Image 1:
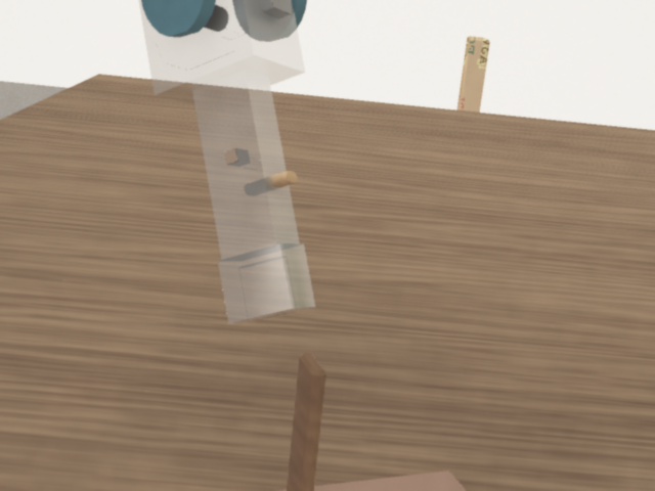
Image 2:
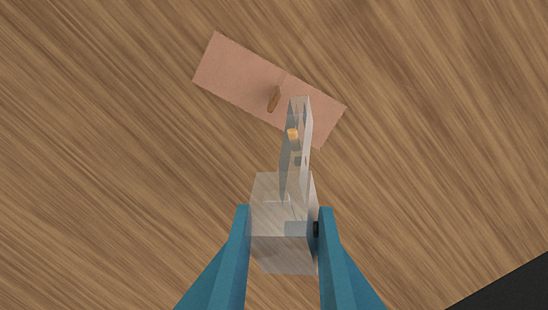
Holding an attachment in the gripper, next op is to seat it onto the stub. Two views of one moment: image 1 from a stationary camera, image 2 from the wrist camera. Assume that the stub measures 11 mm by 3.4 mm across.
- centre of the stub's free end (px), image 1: (313, 361)
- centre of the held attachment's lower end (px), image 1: (272, 316)
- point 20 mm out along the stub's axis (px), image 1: (321, 274)
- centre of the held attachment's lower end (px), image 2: (301, 109)
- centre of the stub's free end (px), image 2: (273, 103)
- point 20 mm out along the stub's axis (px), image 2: (273, 110)
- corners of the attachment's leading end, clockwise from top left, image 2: (289, 96), (308, 94), (313, 122), (295, 123)
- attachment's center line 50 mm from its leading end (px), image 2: (290, 195)
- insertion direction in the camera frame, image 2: [0.01, -0.33, 0.94]
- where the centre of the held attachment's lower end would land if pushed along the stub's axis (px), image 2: (300, 105)
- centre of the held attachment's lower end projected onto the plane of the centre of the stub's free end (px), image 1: (267, 376)
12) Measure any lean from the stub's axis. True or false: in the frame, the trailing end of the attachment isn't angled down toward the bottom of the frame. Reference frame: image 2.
False
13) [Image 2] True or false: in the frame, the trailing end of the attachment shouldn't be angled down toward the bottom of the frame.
True
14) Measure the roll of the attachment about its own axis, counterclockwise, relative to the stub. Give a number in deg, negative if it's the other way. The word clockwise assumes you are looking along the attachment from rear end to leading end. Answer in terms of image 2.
39.7
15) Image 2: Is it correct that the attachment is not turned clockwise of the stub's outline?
Yes
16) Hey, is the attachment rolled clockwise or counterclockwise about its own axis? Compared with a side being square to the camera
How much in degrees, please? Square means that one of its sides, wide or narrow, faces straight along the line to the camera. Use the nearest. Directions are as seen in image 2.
counterclockwise, 15.4°
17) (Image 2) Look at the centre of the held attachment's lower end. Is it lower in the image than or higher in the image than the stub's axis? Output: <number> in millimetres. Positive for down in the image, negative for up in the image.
1
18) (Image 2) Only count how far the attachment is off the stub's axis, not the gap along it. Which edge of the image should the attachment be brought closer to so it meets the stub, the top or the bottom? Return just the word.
top
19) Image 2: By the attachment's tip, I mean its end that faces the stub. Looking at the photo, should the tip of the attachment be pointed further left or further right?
It should be pointed further left.
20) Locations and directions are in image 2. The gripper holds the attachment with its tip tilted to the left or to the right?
The tip is tilted to the right.
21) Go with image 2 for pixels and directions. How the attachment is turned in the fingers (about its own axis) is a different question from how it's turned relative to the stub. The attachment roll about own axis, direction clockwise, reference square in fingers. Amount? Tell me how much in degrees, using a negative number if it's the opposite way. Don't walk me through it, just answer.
-12.5
